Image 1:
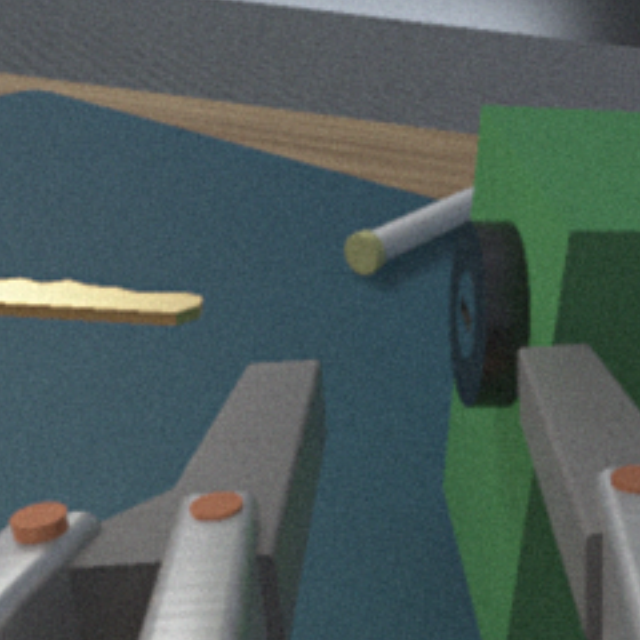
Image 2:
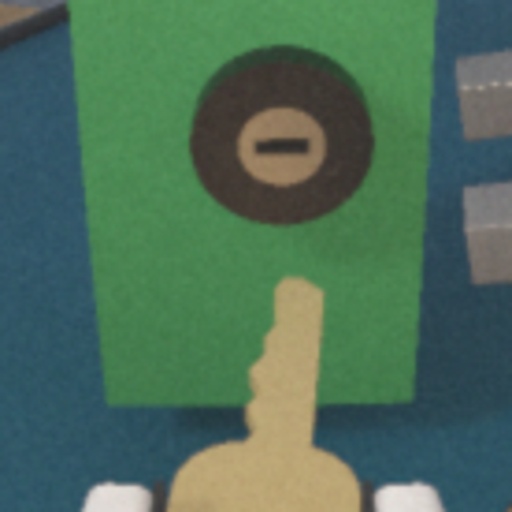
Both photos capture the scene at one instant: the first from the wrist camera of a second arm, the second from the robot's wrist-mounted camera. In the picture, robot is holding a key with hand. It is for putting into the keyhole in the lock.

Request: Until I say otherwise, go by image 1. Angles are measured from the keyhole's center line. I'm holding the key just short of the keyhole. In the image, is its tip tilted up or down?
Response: Down
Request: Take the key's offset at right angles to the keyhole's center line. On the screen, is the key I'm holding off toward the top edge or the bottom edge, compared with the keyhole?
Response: top
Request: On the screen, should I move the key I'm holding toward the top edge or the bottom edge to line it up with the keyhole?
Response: bottom
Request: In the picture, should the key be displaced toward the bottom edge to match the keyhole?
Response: Yes
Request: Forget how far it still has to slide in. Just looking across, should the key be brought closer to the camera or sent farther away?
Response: farther away
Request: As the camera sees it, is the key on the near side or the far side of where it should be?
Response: the near side
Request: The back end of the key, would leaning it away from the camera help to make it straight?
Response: No
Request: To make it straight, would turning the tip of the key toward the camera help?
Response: No
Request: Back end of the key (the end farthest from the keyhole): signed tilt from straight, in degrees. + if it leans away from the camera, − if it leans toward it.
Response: 4°
